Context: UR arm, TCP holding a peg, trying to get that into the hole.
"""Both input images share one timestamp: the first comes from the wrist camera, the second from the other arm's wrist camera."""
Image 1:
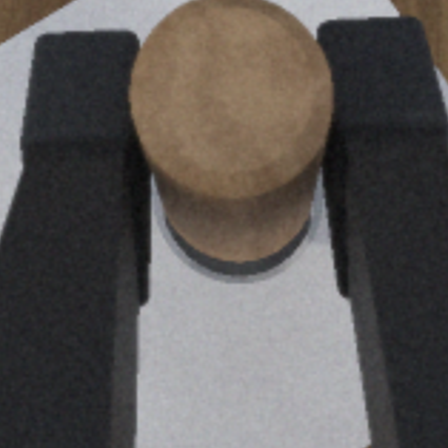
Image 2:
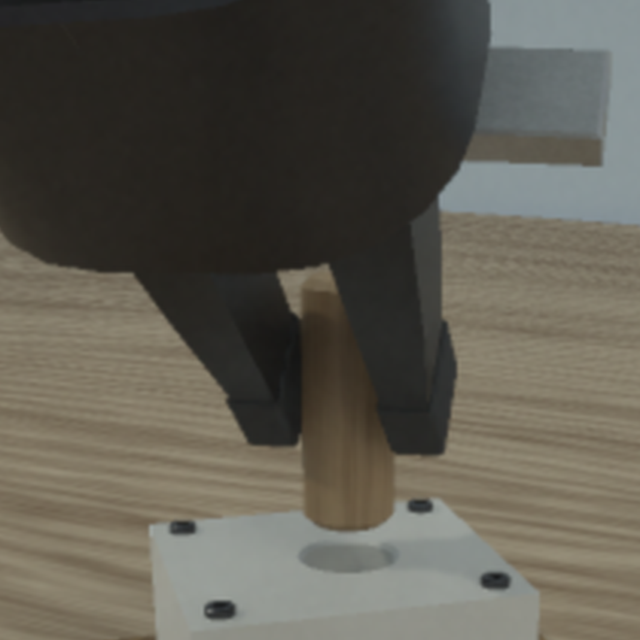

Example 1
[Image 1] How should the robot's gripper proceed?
It's lined up and straight, so push it straight in.
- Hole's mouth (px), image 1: [237, 191]
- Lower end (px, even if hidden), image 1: [236, 180]
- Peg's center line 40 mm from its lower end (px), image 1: [231, 93]
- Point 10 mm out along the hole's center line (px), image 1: [236, 175]
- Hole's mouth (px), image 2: [348, 554]
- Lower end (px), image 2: [348, 520]
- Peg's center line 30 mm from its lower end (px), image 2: [348, 347]
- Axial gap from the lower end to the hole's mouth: 6 mm
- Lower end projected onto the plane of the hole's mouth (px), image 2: [349, 554]
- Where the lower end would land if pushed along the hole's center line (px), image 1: [237, 190]
